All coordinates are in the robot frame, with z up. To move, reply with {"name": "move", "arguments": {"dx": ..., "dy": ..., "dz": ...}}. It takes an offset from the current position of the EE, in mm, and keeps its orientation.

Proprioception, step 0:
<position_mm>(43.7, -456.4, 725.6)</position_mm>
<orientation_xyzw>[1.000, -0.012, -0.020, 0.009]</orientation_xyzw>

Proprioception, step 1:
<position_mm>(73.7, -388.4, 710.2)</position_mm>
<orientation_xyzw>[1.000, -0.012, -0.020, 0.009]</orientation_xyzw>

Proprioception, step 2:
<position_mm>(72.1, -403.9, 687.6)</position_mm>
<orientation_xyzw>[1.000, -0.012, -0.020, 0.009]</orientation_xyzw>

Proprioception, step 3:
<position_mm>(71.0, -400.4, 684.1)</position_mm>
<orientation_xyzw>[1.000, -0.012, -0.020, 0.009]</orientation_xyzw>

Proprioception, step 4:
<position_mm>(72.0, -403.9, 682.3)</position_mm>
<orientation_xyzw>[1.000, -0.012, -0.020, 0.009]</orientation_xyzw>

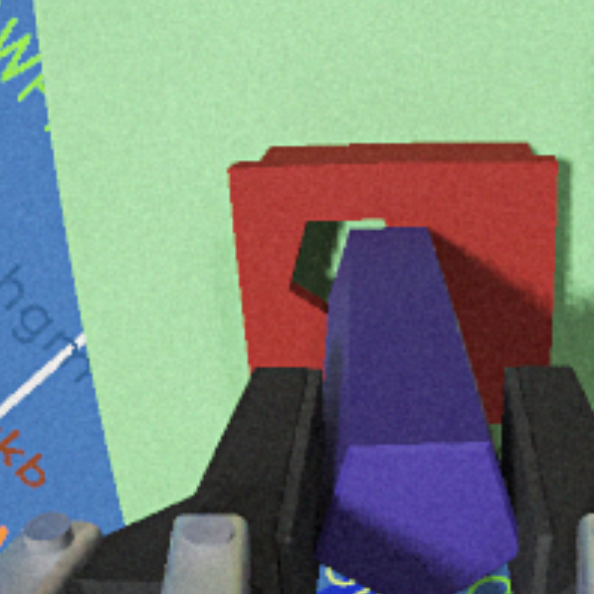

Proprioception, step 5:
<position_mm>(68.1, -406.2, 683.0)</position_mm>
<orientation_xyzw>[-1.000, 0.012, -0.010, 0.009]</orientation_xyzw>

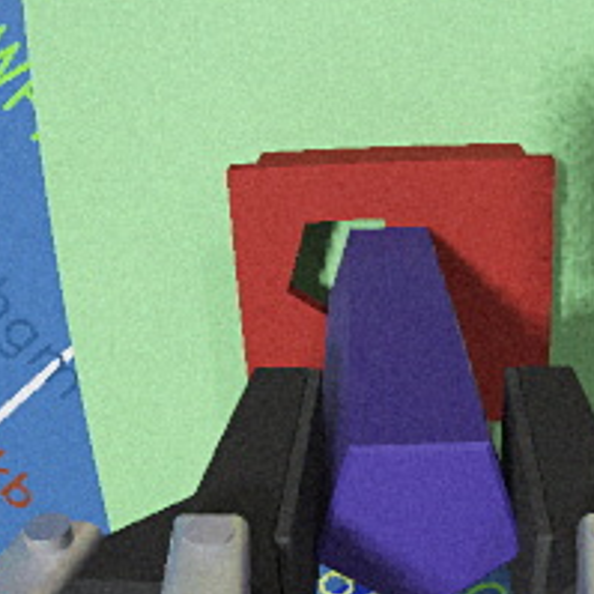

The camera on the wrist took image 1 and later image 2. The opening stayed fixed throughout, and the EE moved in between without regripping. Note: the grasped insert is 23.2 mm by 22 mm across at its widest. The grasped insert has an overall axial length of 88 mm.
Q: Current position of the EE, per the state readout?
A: (68.1, -406.2, 683.0)
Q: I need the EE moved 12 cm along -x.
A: {"name": "move", "arguments": {"dx": -120.0, "dy": 0.0, "dz": 0.0}}
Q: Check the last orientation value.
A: [-1.000, 0.012, -0.010, 0.009]
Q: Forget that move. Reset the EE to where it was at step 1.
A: {"name": "move", "arguments": {"dx": 5.6, "dy": 17.8, "dz": 27.2}}
